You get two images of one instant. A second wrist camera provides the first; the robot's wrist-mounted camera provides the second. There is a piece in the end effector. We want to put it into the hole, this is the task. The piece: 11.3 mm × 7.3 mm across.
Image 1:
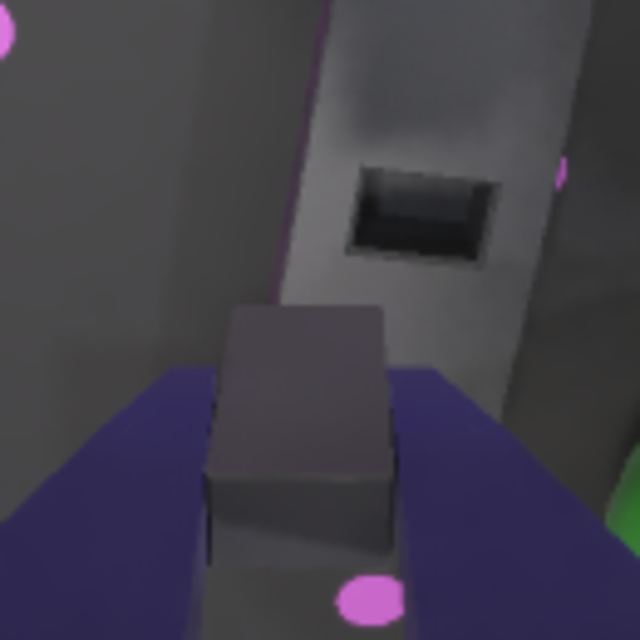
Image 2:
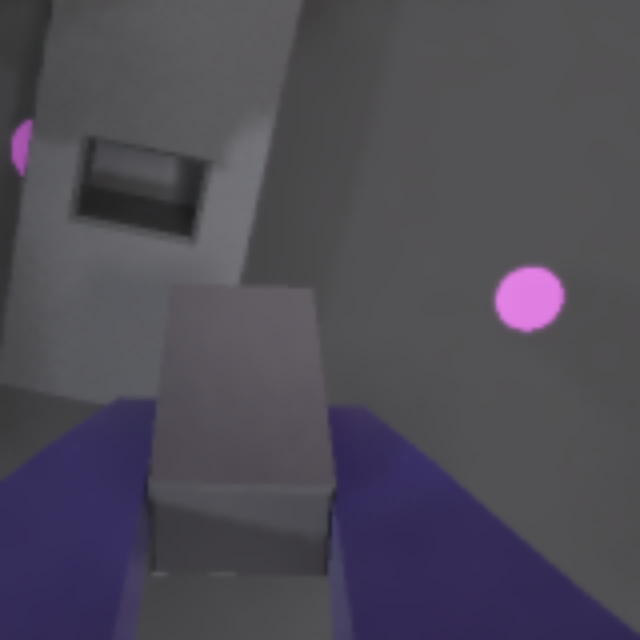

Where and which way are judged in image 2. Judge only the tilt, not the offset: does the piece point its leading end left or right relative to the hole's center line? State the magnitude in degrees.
left, 2°
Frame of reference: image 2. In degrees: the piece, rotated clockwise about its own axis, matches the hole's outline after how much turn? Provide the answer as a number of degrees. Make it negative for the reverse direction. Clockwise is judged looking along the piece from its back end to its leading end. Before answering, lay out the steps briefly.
Across its leading end, its midline runs from x=170, y=321 to x=309, y=325
Matched to the hole, that would run from x=171, y=311 to x=308, y=335
So it's rolled about 9° counterclockwise
=> 9
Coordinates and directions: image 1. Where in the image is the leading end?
x=308, y=345
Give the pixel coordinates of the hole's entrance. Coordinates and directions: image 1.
x=422, y=219
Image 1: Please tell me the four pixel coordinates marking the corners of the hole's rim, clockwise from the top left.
x=366, y=173, x=494, y=188, x=477, y=263, x=351, y=249
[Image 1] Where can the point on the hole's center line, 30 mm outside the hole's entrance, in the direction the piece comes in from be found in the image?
x=456, y=369
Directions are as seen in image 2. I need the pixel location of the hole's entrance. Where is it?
x=139, y=191
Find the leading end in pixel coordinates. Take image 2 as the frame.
x=240, y=323
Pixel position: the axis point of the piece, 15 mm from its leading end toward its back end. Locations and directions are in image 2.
x=240, y=425
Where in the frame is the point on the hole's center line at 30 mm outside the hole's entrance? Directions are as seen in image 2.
x=98, y=312
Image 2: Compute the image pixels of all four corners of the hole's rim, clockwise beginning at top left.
x=87, y=141, x=205, y=165, x=190, y=239, x=74, y=216
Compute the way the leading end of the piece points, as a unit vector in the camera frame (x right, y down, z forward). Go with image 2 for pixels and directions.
[-0.06, -0.42, 0.90]
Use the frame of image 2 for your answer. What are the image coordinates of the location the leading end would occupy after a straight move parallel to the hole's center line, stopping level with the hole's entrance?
x=248, y=208
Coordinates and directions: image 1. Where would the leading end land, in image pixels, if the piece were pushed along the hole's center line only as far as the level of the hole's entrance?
x=304, y=208
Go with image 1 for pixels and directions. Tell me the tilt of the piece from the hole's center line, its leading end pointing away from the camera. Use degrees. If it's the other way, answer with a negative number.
4
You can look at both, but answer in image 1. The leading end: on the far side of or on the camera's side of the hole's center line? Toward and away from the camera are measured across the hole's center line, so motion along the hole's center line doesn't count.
camera's side
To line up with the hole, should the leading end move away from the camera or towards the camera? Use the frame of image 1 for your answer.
away
